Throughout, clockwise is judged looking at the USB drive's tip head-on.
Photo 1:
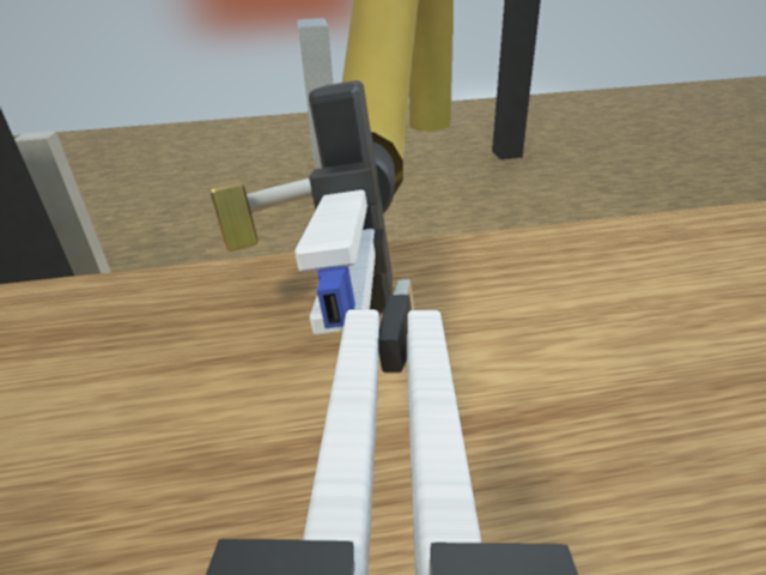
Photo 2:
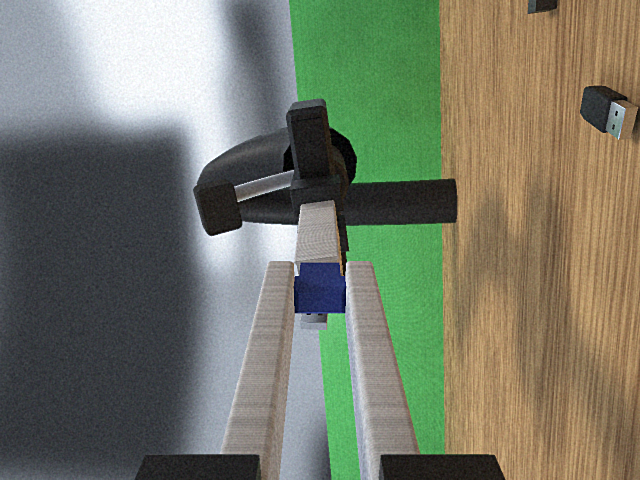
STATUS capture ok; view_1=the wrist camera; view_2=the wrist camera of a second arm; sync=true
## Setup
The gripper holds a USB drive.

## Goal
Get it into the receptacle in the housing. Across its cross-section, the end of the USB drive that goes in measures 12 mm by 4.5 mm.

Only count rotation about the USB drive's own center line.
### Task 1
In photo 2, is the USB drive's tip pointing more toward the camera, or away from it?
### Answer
toward

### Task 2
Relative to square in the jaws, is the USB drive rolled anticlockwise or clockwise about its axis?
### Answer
clockwise
